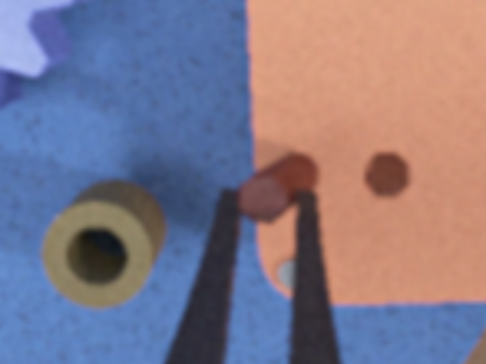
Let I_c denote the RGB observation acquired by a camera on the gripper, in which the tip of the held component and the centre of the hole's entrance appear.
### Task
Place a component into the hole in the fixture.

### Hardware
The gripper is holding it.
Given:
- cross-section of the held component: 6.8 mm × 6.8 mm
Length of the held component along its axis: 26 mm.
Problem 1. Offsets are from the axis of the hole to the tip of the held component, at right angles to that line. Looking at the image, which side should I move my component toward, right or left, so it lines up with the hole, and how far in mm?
Right, 13.8 mm
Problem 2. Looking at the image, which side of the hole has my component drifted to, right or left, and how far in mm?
Left, 13.8 mm
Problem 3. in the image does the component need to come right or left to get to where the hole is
right
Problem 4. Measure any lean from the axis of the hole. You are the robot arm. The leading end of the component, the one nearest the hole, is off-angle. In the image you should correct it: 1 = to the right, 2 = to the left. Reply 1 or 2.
2
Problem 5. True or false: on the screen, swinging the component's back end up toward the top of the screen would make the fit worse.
True
